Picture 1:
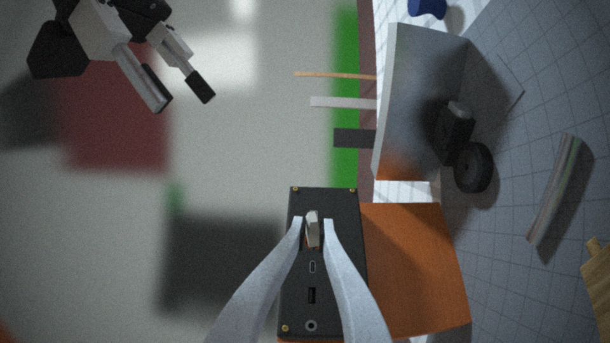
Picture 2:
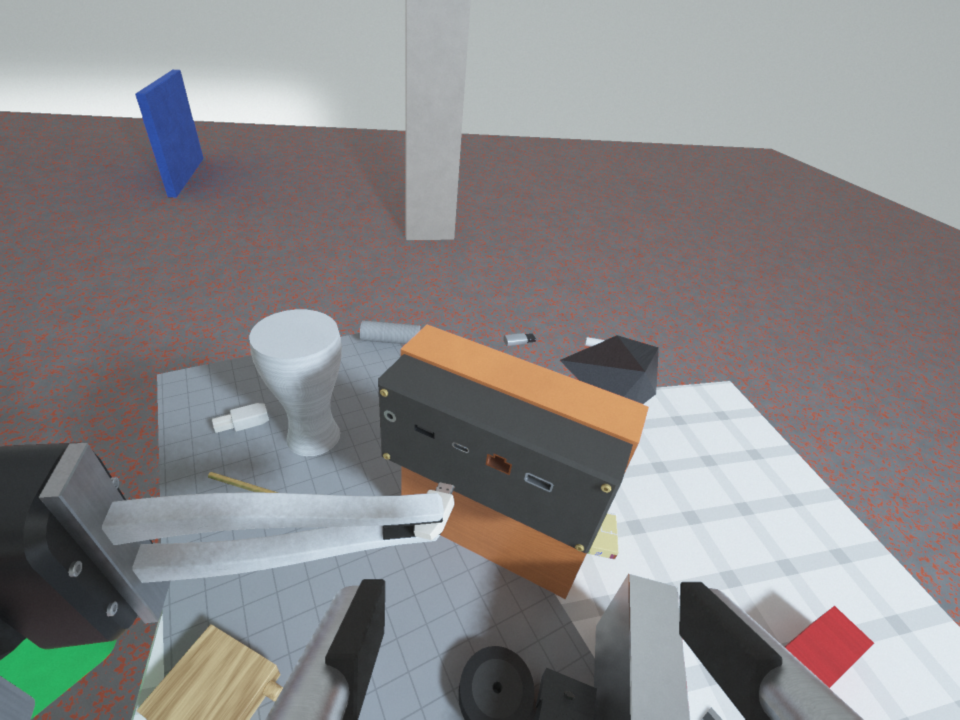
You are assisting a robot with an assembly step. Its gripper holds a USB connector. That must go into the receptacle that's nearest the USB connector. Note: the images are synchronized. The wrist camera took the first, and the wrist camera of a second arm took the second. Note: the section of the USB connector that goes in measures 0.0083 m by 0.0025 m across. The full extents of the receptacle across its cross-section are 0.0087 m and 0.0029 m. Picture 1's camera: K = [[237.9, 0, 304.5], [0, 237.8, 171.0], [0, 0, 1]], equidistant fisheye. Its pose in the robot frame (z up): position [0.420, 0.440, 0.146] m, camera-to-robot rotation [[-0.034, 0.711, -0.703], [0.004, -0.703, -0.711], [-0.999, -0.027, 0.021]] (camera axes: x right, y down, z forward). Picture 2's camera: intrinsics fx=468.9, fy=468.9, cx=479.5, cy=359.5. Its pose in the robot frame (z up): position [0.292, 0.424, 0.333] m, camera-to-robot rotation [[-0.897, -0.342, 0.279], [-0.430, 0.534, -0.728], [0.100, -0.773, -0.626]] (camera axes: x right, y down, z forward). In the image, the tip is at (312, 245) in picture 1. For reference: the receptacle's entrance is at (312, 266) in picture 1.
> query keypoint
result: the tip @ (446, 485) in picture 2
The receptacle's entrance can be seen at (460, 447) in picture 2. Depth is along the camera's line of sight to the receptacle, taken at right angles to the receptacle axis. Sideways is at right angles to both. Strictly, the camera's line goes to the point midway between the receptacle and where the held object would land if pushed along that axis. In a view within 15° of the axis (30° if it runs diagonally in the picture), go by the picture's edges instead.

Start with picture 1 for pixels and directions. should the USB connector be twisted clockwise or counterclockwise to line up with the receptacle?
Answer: clockwise
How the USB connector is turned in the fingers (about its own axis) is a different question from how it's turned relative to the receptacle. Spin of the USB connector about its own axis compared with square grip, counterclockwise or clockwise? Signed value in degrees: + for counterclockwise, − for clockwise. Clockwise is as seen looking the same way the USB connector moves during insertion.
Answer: +14
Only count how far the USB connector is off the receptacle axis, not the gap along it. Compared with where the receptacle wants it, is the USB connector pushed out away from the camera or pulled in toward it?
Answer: Pushed out
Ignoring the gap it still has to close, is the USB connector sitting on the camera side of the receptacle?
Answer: No
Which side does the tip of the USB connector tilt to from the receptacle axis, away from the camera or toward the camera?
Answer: Toward
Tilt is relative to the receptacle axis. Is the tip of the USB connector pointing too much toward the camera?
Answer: Yes
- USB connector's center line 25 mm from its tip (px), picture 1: (312, 221)
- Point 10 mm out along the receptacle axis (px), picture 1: (313, 261)
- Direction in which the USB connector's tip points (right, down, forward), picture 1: [0.01, 0.79, 0.61]
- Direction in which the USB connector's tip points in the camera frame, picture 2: [0.31, -0.56, 0.77]
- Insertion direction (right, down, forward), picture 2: [0.43, -0.53, 0.73]
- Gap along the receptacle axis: 25 mm
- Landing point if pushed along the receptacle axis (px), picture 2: (469, 450)
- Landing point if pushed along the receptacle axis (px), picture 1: (311, 260)
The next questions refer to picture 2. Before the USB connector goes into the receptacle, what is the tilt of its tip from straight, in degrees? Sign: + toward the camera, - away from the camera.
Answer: -3°
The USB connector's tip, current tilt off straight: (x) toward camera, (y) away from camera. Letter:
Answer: y
